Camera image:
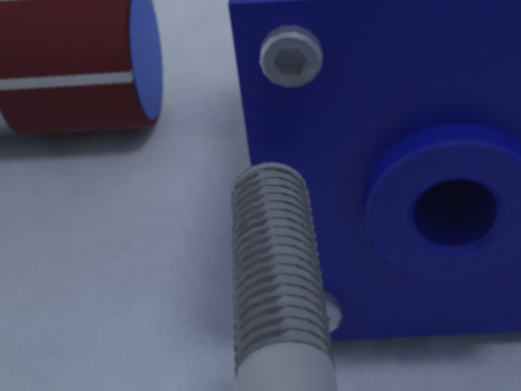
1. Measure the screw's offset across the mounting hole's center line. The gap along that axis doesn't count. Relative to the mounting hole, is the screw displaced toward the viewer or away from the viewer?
Toward the viewer

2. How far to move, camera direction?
6.0 mm away from the camera.

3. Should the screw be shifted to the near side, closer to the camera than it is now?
No

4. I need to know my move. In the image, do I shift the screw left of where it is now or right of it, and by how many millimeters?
Right of it, 19.2 mm

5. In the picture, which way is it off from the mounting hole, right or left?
left

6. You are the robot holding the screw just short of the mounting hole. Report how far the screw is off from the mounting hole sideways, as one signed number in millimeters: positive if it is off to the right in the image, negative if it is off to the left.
-19.2 mm

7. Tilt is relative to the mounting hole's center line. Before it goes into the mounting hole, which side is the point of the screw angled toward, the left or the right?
It's angled toward the left.

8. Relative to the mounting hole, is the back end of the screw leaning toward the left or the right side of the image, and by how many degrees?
Toward the right side, 6.3 degrees
